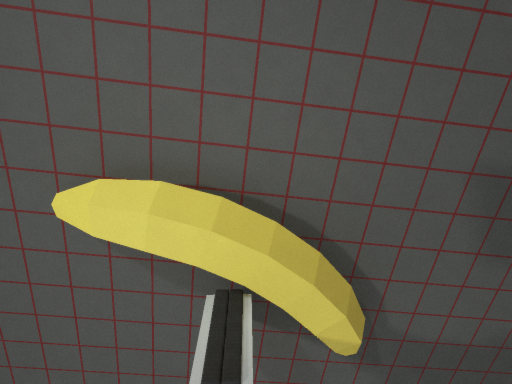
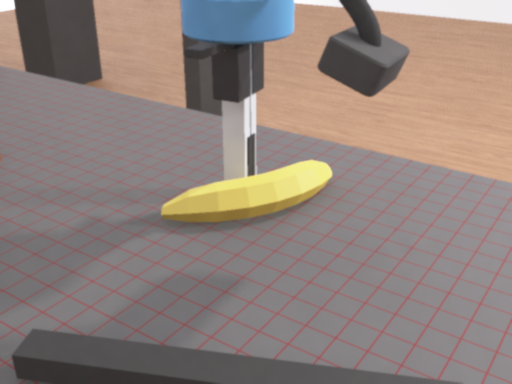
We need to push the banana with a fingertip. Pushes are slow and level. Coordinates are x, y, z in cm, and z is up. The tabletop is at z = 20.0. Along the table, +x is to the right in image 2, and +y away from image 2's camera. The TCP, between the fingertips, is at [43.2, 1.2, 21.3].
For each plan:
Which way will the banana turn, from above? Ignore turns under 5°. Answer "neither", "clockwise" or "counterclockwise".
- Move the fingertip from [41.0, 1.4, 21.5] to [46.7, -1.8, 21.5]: counterclockwise
